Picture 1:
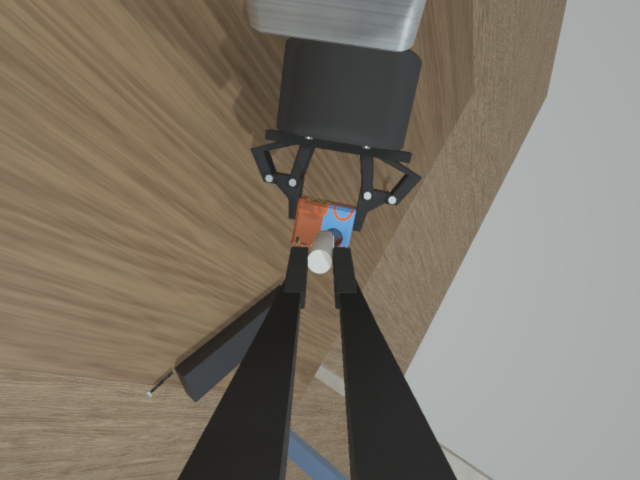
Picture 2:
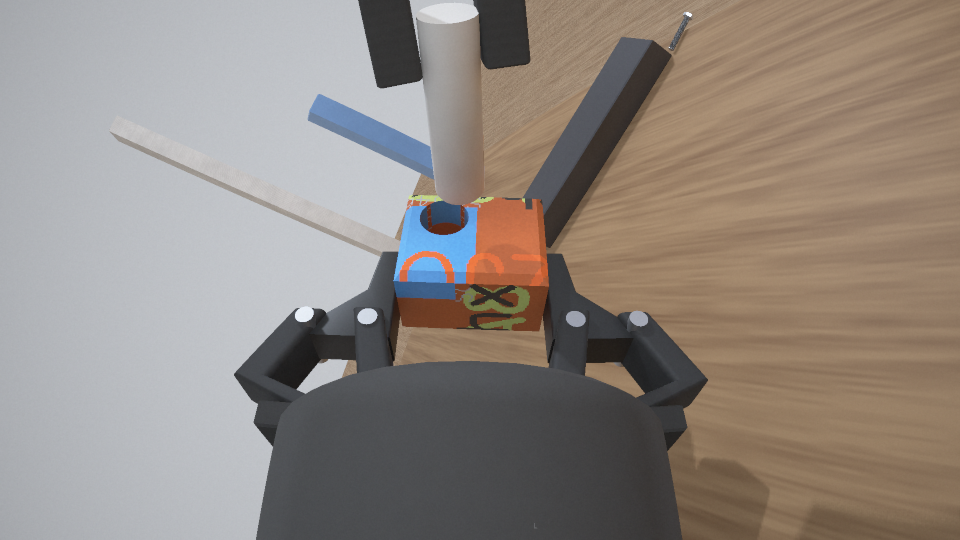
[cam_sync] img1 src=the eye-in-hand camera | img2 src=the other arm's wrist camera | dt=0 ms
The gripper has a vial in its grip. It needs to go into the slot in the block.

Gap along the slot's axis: 9.6 mm
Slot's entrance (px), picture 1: (332, 237)
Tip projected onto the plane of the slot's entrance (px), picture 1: (326, 235)
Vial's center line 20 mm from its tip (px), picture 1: (322, 248)
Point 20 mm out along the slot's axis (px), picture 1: (330, 245)
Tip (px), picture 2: (460, 190)
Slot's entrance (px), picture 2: (444, 217)
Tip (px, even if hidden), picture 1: (324, 239)
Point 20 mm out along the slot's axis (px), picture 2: (441, 154)
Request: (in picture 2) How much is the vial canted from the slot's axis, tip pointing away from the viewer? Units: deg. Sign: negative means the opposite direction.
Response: -1.2
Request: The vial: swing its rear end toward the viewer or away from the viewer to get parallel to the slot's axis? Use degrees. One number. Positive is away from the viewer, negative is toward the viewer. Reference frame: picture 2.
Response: -1.2
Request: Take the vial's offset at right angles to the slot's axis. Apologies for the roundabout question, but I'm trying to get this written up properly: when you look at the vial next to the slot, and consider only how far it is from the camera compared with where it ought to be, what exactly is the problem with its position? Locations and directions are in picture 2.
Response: It's too close to the camera
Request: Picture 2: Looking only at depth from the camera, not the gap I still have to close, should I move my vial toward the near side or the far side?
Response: Toward the far side.
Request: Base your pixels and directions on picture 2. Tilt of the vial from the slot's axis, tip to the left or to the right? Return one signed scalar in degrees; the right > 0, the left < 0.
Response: +2.8
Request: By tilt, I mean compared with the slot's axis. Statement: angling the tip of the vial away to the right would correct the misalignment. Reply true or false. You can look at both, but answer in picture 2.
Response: false
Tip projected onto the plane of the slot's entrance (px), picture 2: (460, 218)
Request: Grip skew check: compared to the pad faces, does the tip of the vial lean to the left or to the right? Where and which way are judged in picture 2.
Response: Left
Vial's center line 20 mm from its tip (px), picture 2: (455, 119)
